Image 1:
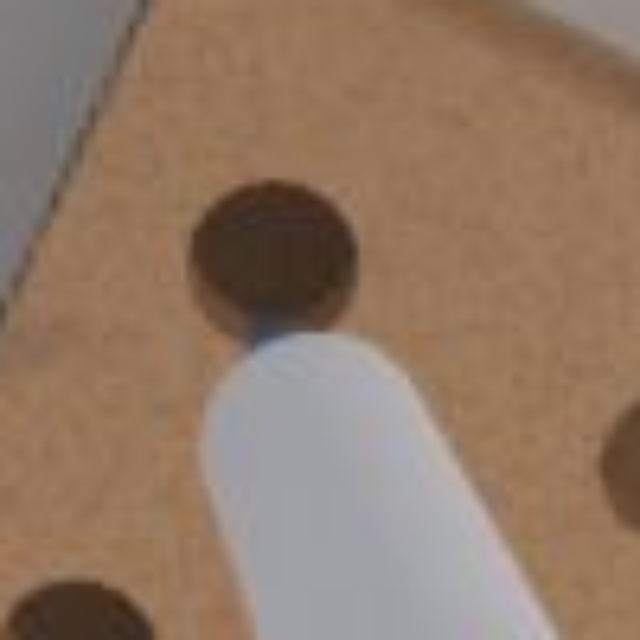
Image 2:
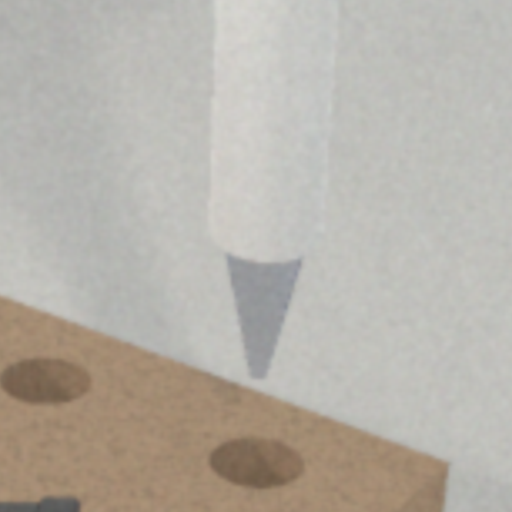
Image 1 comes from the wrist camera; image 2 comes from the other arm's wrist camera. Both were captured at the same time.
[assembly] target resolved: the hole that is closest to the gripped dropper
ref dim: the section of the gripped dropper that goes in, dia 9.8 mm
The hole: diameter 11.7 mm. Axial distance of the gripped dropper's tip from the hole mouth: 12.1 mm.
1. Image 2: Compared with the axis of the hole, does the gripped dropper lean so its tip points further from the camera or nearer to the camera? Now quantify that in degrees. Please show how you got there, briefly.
If it were straight, the gripped dropper would be seen about 60° from end-on
It's seen about 51° from end-on
Its back end leans 60 - 51 = 9° nearer to the camera, so its tip points further from the camera
Answer: Further, 9°

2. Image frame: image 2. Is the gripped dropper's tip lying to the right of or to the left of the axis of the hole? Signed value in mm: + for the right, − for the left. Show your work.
Tip at [258, 374], hole at [256, 462]
Gap along the axis ≈ 12.1 mm
Pushed straight in, it lands at [252, 459]
Its miss has a component of 4.5 px to the left
Scale that way ≈ 8.2 px/mm
Offset = 4.5 / 8.2 = 0.5 mm
Answer: -0.5

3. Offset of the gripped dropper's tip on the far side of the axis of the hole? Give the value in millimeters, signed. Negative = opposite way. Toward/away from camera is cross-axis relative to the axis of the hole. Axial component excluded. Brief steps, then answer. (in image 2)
Image 2: tip at [258, 374], hole at [256, 462]
Image 1: tip at [261, 329], hole at [272, 266]
Let g be the gap along the axis, d the offset away from image 2's camera, and s the offset to the right in image 2
s ≈ -0.6 mm
In image 2 it looks 10.5 mm out along the axis: 0.84 g + 0.54 d = 10.5
In image 1 it looks -0.6 mm across the axis (right is positive): -0.99 d - 0.1 s = -0.6
Solving: g = 12.1 mm, d = 0.7 mm
Answer: 0.7

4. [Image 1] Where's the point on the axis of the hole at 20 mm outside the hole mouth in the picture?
[269, 359]

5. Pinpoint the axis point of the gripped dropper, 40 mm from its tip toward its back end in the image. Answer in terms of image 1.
[369, 568]

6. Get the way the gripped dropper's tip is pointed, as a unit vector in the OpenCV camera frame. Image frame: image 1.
[-0.13, -0.46, 0.88]

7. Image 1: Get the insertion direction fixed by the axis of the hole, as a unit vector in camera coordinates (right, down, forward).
[0.02, -0.47, 0.88]

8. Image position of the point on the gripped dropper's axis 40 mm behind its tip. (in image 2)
[272, 88]

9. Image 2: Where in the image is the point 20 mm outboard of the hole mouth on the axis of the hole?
[266, 319]

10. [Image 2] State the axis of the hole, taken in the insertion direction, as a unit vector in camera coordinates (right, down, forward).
[-0.08, 0.82, 0.57]

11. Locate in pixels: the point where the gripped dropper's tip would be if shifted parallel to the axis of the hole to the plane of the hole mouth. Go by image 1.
[264, 275]

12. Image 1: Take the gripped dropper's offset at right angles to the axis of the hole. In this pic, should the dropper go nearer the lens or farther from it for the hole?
Nearer

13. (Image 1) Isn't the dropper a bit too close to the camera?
No

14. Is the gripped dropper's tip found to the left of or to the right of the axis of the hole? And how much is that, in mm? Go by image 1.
Left, 0.6 mm

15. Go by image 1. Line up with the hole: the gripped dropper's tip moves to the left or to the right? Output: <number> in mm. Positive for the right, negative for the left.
0.6
